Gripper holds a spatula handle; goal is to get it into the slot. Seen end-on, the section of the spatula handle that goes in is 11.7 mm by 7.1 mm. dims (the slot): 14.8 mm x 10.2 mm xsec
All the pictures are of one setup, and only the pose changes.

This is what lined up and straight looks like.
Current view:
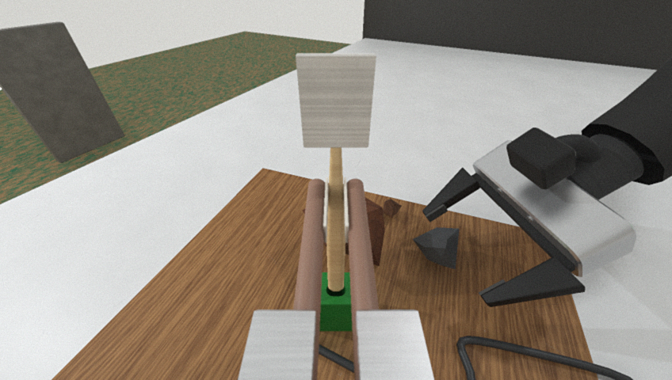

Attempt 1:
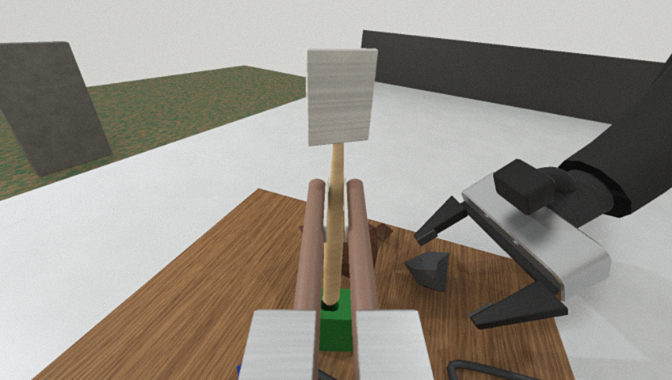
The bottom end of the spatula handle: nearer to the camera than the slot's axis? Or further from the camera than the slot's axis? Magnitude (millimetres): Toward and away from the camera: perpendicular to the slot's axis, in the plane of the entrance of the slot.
5.8 mm nearer
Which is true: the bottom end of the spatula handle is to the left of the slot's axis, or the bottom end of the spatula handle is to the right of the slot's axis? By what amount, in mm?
0.8 mm right
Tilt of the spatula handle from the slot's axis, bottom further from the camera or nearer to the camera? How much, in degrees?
0.2° further
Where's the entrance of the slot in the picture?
[329, 305]
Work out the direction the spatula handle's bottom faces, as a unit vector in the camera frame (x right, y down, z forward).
[-0.04, 0.84, 0.54]

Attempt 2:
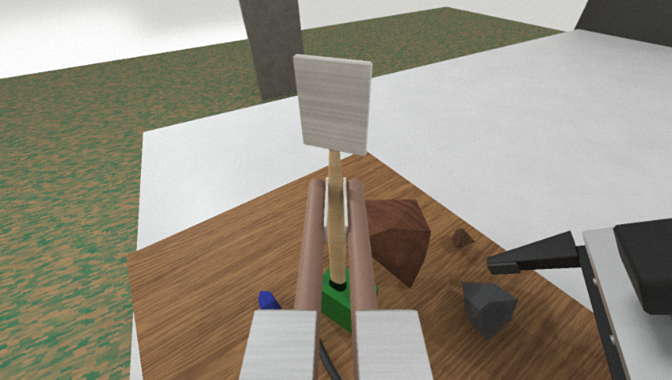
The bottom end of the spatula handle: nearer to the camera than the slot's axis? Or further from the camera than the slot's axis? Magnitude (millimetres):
1.0 mm further
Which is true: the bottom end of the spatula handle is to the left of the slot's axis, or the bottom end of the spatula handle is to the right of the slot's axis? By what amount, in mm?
0.5 mm right
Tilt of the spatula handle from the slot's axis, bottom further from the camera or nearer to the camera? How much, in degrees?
0.8° further
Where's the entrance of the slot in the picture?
[337, 283]
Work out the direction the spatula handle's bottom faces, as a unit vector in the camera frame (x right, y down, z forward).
[0.02, 0.73, 0.69]

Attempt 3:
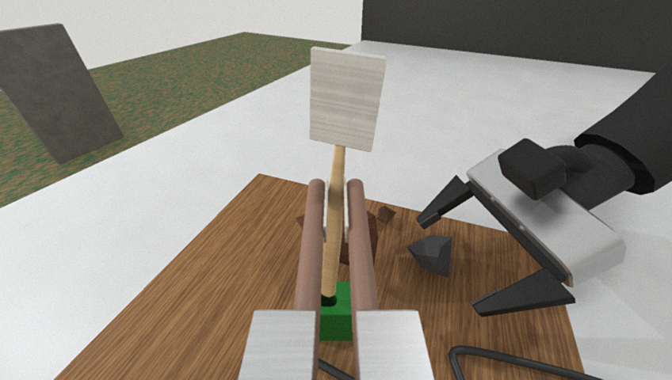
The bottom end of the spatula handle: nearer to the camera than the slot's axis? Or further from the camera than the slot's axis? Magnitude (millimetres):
0.2 mm further
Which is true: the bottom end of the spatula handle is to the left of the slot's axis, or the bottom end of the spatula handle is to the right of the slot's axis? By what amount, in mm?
0.1 mm left
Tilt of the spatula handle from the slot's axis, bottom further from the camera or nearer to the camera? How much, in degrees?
2.5° nearer
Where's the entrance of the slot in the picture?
[327, 300]
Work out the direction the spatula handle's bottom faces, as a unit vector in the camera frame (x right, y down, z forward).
[-0.07, 0.80, 0.60]

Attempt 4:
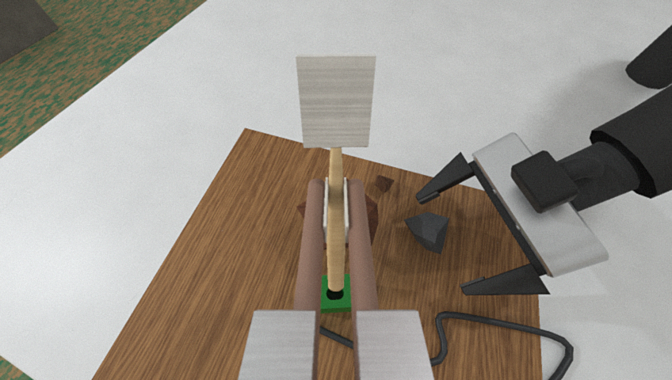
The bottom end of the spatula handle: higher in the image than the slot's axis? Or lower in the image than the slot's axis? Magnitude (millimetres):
0.6 mm lower
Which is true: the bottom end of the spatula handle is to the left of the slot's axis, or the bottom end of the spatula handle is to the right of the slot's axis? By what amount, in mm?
0.1 mm right
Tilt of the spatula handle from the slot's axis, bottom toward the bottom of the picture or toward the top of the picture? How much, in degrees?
21.9° down
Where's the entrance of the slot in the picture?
[335, 293]
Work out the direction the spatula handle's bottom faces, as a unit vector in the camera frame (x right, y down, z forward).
[0.00, 0.77, 0.64]

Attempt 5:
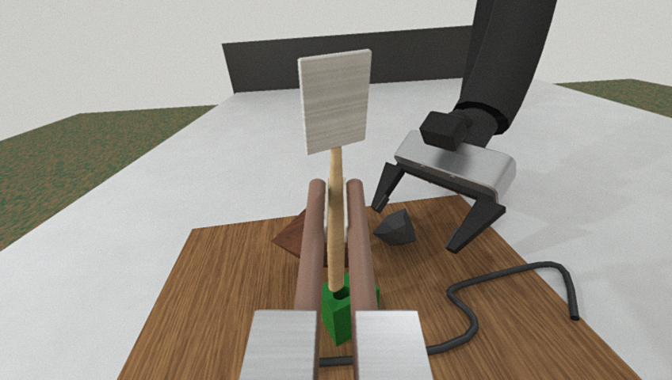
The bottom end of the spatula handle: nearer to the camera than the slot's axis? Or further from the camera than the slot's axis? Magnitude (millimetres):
2.0 mm nearer
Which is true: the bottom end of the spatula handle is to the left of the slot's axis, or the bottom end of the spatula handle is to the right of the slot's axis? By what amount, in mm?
4.2 mm left
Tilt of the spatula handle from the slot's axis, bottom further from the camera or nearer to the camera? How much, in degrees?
8.5° further
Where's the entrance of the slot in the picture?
[342, 293]
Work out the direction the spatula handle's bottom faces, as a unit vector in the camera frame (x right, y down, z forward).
[0.00, 0.77, 0.64]

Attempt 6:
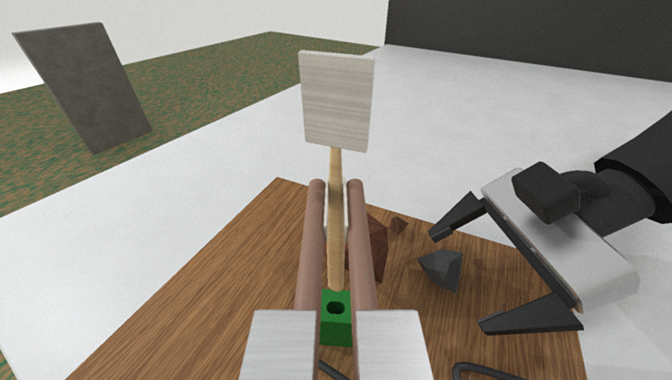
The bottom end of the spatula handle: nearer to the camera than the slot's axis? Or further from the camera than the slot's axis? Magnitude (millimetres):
4.0 mm further
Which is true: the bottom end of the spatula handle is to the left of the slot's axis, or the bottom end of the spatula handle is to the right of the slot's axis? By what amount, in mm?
0.1 mm right
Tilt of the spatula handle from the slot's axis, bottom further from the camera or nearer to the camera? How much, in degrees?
0.0°
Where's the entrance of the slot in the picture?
[335, 307]
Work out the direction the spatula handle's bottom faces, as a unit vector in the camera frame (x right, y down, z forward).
[0.00, 0.77, 0.64]

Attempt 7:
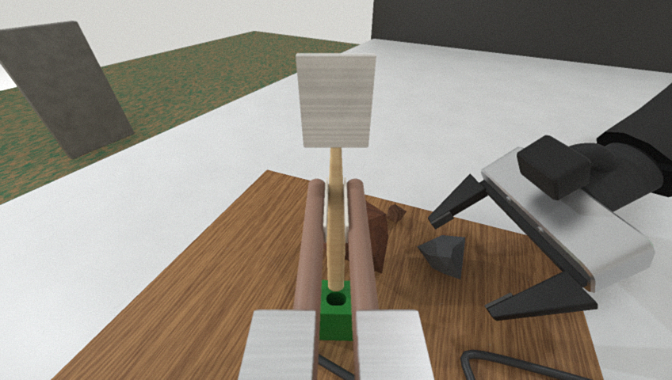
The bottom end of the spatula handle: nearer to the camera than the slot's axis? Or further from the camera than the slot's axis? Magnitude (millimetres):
7.2 mm further
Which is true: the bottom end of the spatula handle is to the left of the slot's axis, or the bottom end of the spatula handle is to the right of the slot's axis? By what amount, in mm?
0.2 mm left
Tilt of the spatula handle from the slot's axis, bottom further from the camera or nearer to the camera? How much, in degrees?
0.0°
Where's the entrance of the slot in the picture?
[336, 298]
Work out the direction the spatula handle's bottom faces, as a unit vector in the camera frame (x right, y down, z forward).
[0.00, 0.77, 0.64]
